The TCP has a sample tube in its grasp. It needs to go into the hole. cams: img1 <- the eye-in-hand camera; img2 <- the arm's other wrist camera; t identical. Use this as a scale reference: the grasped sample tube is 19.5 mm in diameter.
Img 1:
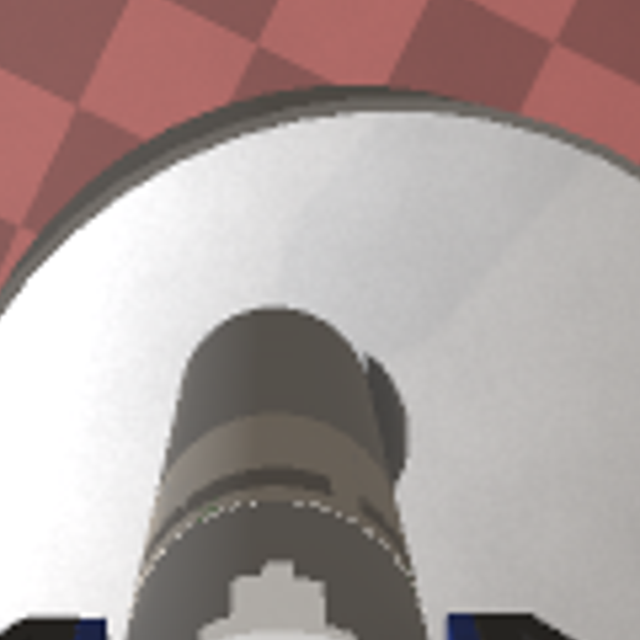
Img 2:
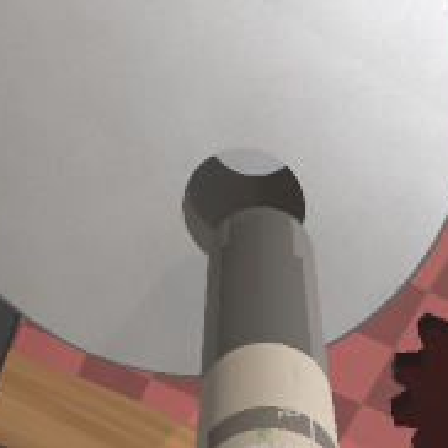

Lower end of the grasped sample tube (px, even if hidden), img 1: [274, 398]
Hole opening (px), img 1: [301, 437]
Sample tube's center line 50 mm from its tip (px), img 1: [275, 508]
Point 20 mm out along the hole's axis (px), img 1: [313, 473]
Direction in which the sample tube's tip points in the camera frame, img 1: [0.00, -0.17, 0.99]
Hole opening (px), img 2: [243, 209]
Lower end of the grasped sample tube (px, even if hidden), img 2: [260, 256]
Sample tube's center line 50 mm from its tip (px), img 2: [264, 374]
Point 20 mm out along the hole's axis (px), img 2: [238, 249]
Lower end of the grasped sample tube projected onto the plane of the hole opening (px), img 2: [262, 238]
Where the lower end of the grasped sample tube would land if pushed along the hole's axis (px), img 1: [270, 385]
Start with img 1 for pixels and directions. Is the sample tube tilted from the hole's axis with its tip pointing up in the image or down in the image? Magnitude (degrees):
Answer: Up, 1°
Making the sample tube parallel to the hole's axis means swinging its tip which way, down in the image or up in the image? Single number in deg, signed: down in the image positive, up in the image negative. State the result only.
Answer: +1
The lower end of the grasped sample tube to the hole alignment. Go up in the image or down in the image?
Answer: Down
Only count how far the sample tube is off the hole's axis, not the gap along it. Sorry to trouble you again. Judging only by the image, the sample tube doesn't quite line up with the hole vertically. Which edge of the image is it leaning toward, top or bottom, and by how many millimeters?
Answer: Top, 6 mm
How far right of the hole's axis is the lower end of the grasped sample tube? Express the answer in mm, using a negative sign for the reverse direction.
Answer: -3
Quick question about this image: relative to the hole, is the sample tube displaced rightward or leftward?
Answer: It's displaced leftward.
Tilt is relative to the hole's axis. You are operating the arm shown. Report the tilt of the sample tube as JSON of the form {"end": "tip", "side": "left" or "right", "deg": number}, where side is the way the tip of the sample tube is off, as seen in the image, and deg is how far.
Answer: {"end": "tip", "side": "right", "deg": 3}
